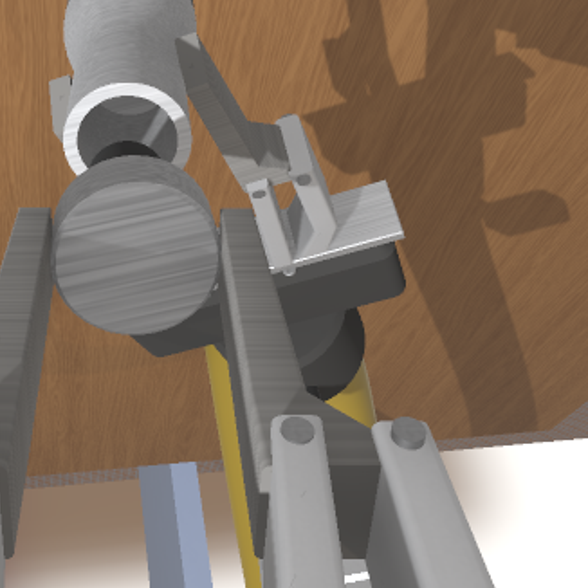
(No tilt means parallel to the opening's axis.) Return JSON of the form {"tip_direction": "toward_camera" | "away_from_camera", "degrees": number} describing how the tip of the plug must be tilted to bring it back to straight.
{"tip_direction": "toward_camera", "degrees": 6}

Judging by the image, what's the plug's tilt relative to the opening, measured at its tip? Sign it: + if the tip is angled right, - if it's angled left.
-3°

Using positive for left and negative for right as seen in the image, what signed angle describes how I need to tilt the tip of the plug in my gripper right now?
-3°

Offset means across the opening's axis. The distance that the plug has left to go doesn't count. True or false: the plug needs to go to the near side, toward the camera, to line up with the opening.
True

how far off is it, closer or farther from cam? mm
farther, 6.0 mm
